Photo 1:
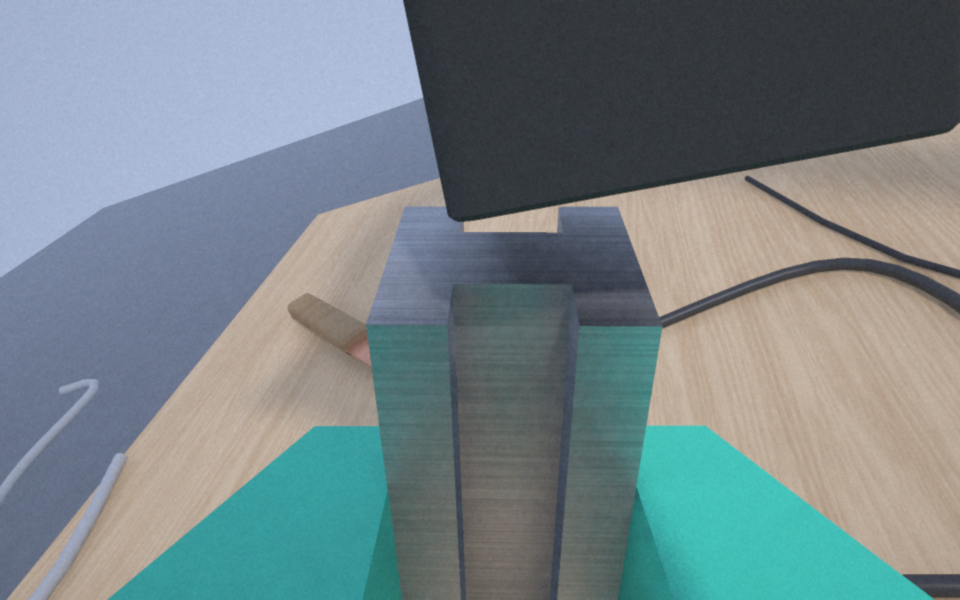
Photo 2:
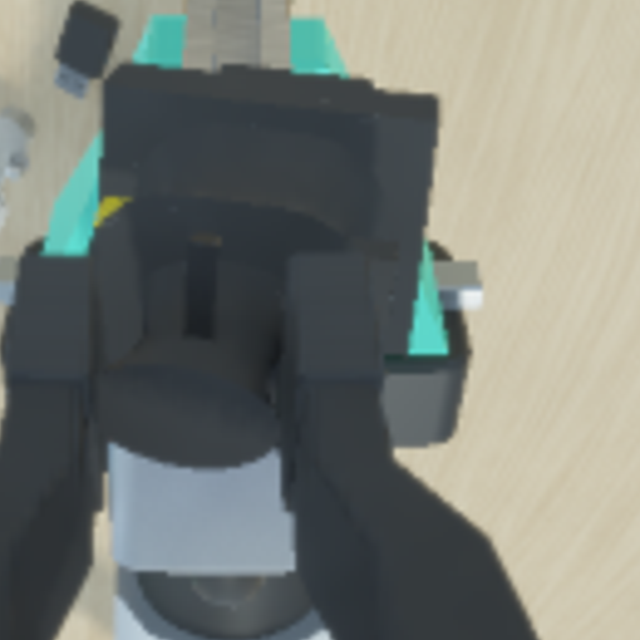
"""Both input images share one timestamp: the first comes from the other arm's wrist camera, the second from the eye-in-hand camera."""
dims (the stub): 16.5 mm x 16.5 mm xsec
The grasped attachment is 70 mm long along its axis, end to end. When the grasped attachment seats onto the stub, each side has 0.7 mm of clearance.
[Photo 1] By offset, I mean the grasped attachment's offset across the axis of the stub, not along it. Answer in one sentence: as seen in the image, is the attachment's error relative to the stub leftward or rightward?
Its error is rightward.

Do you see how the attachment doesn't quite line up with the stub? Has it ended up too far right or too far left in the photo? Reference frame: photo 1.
It's ended up too far right.

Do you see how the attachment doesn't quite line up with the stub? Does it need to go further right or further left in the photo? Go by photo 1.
It needs to go further left.

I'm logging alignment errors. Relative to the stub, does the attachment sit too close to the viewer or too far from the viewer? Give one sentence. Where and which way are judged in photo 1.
It sits too far from the viewer.

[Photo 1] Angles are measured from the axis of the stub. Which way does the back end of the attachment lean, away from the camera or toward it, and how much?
Away from the camera, 14.4 degrees.

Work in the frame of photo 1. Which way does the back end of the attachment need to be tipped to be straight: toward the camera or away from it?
The back end needs to be tipped toward the camera.

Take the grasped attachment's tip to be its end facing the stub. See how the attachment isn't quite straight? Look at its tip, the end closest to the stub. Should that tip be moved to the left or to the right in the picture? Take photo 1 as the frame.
Left

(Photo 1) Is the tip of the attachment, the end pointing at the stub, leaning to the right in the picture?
Yes

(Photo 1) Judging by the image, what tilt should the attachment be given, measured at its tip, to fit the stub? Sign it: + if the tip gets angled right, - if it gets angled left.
-12.6°
